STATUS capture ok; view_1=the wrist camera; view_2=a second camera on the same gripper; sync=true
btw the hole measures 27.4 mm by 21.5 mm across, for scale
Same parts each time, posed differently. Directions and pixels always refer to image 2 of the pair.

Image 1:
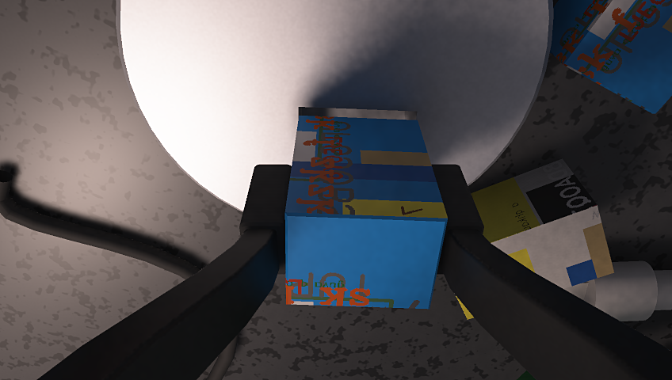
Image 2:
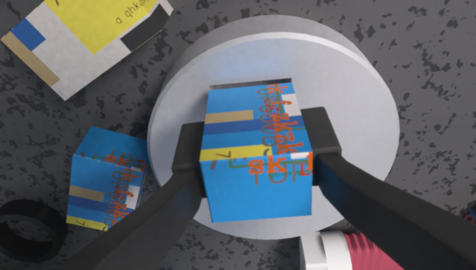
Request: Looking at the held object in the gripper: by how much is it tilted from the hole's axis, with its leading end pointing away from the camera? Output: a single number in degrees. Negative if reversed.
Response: 0
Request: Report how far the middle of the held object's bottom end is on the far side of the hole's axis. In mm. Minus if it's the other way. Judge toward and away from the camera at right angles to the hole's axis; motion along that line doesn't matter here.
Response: -0.3
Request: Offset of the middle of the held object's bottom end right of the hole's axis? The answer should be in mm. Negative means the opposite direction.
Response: 0.0
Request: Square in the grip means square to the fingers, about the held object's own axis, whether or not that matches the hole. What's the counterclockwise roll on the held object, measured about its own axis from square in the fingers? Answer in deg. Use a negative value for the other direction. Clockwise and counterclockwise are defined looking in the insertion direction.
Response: -2
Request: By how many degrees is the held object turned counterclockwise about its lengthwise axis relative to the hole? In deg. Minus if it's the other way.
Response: 0

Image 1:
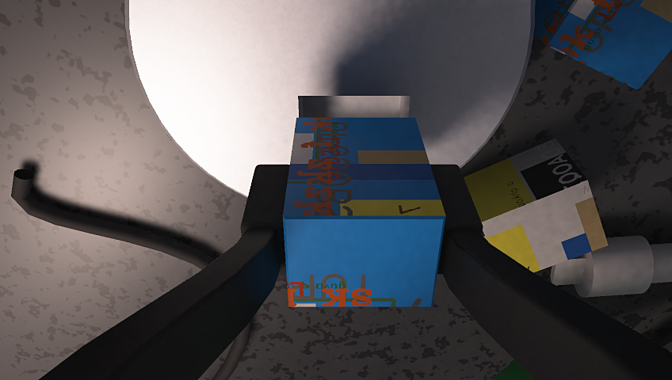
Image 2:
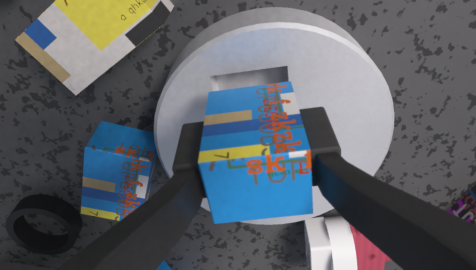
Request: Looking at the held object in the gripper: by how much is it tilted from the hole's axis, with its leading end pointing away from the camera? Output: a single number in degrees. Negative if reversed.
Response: 0
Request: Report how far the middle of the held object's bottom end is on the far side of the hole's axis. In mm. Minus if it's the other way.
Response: 0.0
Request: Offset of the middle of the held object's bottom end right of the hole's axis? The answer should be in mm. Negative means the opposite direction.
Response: 0.0
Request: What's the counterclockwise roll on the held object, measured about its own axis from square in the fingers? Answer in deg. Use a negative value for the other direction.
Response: 0
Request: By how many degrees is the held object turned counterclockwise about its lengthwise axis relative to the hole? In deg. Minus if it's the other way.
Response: 0

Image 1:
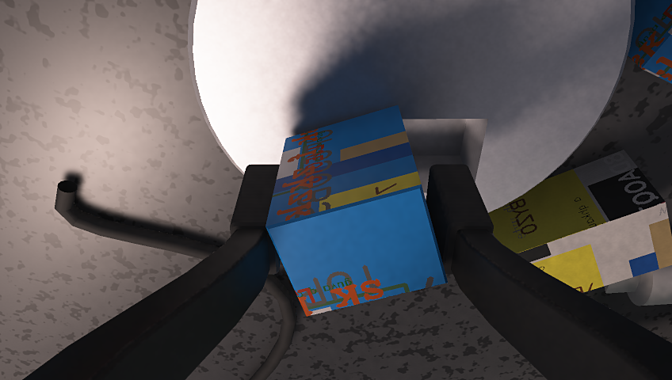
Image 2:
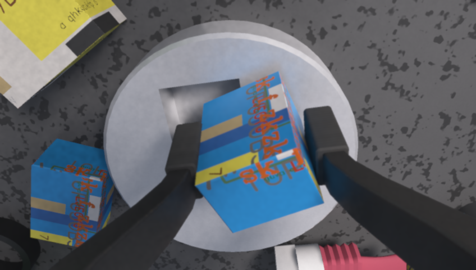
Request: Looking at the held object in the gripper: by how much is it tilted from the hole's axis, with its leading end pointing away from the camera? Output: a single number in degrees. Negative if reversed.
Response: -9
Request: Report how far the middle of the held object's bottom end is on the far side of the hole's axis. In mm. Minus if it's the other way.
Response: -3.3
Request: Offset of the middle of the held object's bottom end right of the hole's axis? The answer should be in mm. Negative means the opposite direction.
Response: 16.6
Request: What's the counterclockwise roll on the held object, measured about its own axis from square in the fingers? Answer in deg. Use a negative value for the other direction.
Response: 18
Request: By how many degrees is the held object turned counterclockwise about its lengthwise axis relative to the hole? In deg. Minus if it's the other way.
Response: 18

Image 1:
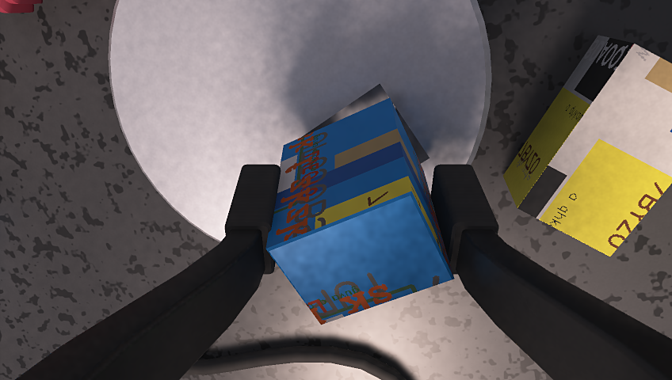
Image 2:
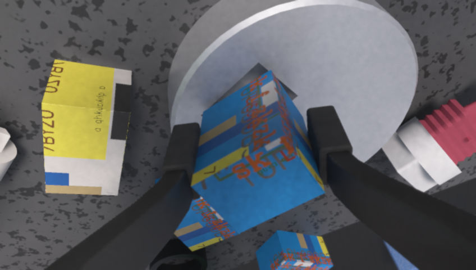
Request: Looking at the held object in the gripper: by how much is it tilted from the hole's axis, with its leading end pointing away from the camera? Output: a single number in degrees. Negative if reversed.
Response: 14
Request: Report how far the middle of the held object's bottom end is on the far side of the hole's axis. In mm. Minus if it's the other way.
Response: 0.0
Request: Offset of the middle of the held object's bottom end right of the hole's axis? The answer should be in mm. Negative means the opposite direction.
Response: 0.2
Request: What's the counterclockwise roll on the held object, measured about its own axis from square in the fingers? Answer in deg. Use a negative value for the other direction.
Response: 26
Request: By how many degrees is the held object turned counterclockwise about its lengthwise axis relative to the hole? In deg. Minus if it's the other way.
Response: -10

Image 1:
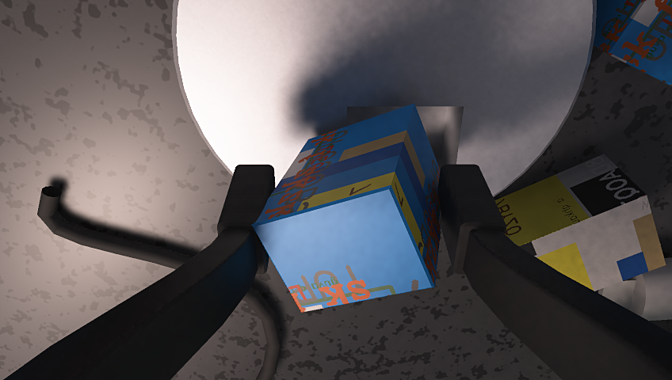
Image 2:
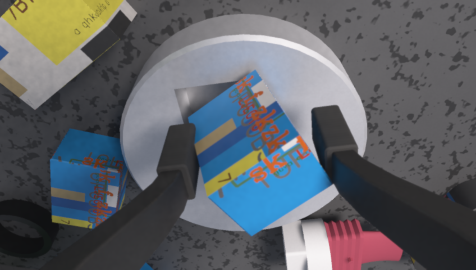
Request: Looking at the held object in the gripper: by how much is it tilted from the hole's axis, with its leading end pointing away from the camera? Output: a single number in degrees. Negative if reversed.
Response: 3
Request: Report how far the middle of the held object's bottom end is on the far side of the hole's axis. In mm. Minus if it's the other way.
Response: -2.0
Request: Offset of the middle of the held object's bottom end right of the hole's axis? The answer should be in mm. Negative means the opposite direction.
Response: 6.4
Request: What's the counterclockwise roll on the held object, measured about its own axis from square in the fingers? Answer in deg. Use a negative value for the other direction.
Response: 25
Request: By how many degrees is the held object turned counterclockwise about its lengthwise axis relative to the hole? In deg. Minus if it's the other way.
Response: 25
